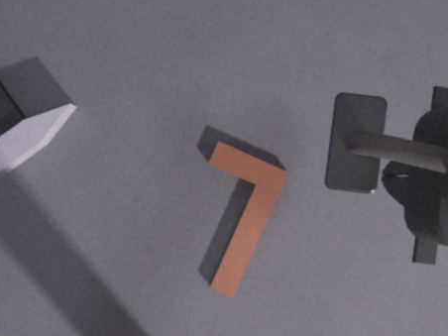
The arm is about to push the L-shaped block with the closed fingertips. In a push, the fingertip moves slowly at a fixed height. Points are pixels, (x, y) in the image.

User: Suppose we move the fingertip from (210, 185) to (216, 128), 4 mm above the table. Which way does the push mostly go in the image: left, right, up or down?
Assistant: up

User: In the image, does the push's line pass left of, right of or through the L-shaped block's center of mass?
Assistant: Left of it

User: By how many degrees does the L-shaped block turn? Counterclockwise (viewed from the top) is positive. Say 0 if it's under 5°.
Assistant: -14
